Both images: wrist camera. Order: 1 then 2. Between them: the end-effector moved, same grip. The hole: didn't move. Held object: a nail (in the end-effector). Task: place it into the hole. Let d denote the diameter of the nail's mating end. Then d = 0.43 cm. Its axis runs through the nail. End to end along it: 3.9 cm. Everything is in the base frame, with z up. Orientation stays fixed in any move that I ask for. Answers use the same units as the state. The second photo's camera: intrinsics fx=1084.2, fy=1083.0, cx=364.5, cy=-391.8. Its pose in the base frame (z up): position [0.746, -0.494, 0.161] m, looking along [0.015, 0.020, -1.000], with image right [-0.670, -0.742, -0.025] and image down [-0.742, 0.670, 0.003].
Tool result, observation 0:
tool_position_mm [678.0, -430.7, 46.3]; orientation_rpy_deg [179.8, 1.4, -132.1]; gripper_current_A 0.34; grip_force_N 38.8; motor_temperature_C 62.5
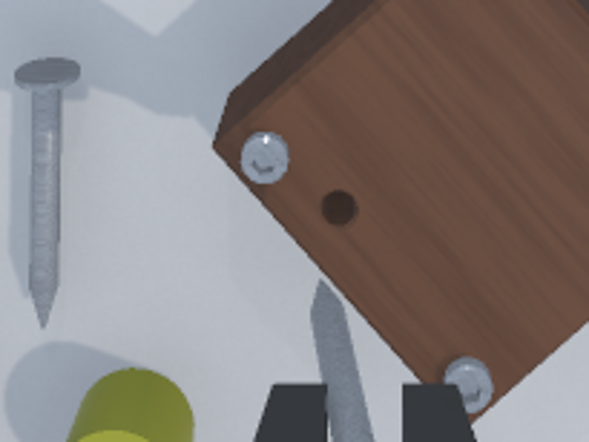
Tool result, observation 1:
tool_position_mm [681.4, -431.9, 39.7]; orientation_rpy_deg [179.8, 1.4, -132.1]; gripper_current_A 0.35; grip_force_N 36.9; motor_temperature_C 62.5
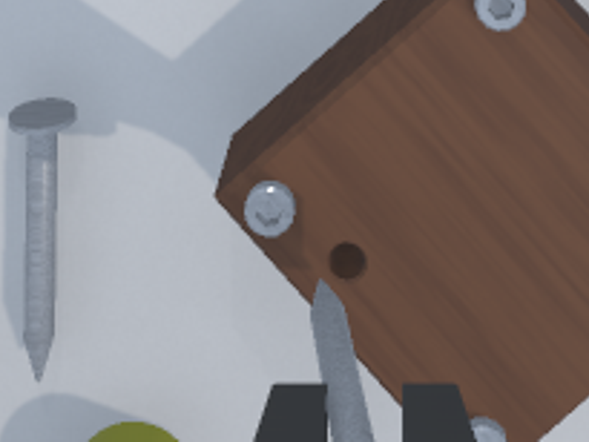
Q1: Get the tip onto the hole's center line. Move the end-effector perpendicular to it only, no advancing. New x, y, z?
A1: [680.2, -435.2, 39.7]

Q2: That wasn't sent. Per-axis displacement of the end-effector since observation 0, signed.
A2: [3.4, -1.2, -6.6]
